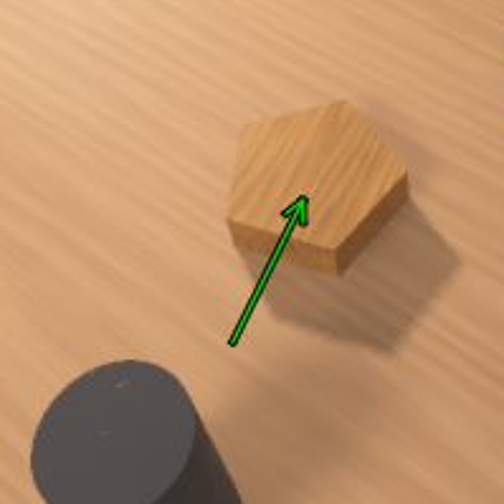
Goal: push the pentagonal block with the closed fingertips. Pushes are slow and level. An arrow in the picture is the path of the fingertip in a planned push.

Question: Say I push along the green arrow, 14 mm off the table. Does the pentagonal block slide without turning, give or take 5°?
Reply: Yes.
